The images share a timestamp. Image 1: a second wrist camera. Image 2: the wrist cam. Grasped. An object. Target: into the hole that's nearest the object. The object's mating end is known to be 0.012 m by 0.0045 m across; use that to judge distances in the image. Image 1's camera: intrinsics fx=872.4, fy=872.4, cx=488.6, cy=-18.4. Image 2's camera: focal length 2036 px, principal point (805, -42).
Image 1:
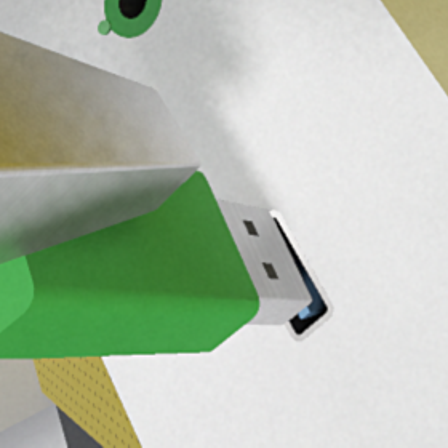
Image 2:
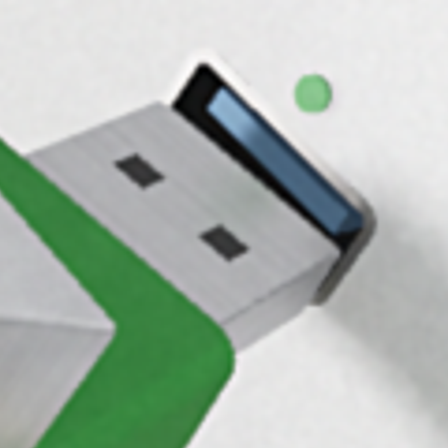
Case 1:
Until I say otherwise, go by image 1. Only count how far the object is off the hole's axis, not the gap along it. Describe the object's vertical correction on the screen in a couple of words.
Move it down
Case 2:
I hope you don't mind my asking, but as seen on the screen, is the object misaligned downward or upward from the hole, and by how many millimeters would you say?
Upward, 1.2 mm
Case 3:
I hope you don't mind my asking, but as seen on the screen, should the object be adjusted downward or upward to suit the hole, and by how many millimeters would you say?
Downward, 1.2 mm
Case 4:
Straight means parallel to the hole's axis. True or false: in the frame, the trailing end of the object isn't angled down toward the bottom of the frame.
True
